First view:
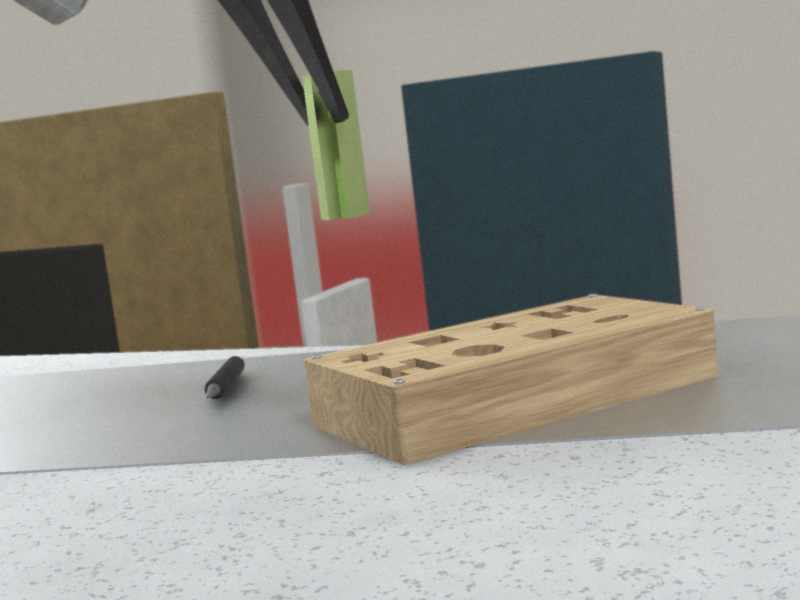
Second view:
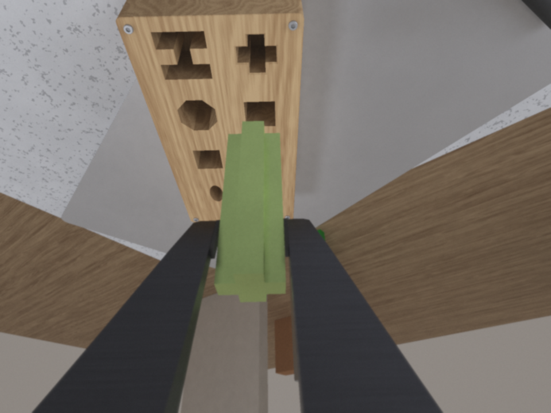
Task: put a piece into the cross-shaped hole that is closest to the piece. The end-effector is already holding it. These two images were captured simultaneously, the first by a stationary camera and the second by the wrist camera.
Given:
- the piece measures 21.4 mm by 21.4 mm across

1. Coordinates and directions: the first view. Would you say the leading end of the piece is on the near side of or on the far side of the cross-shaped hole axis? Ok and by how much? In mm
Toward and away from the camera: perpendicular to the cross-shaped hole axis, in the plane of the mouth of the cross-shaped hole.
0 mm
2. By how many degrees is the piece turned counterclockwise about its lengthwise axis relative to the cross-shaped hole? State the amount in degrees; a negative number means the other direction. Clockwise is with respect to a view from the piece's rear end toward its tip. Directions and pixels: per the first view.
0
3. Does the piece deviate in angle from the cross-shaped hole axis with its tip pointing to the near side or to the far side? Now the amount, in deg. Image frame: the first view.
0°
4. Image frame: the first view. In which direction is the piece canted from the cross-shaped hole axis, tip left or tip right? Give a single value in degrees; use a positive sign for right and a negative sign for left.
0
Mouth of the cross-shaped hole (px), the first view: (363, 356)
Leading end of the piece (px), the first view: (345, 216)
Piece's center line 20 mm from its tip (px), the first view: (340, 173)
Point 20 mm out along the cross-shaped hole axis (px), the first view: (358, 315)
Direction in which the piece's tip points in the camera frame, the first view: [0.12, 0.98, 0.16]
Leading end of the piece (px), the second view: (254, 141)
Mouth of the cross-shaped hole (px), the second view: (256, 55)
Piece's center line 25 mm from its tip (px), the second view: (253, 186)
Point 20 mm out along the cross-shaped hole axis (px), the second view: (256, 76)
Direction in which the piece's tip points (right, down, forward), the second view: [-0.02, -0.80, 0.60]
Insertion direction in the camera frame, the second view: [-0.02, -0.80, 0.59]
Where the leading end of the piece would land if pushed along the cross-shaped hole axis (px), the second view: (256, 55)
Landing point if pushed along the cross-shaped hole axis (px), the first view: (363, 356)
